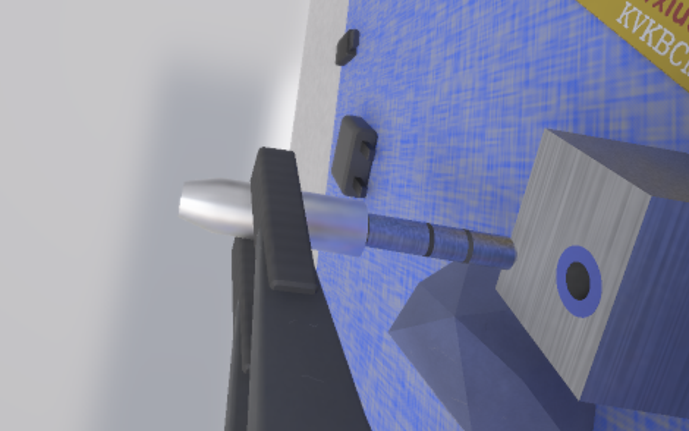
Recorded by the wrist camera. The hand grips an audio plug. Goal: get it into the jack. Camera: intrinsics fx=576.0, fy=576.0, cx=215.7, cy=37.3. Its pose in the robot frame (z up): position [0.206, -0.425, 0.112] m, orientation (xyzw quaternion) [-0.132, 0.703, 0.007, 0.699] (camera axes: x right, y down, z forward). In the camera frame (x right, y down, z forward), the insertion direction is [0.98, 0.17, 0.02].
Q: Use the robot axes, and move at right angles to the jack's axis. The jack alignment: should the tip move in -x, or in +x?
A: -x
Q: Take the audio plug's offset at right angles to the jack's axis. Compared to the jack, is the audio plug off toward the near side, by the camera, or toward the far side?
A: Toward the far side, 2 mm.
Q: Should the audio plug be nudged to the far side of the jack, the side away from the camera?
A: No
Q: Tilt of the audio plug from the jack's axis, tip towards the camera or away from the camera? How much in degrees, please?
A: 1.6° towards
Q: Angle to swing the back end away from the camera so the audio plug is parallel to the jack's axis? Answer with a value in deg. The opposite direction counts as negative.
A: -1.6
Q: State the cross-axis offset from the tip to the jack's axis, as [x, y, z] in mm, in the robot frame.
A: [-3.2, 1.6, 0.0]
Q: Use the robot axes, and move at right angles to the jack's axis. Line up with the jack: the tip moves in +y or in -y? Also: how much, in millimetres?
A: 2 mm +y
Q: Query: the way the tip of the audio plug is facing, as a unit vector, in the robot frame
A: [-0.02, -0.02, -1.00]
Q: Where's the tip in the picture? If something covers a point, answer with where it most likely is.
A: (511,253)
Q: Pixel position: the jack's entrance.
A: (577,280)
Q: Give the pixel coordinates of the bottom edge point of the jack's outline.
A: (578,300)
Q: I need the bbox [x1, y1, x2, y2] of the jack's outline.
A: [565, 261, 590, 300]
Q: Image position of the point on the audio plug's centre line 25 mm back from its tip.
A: (385,232)
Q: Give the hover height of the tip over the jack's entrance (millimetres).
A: 12
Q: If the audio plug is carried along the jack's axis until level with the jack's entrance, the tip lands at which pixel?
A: (570,263)
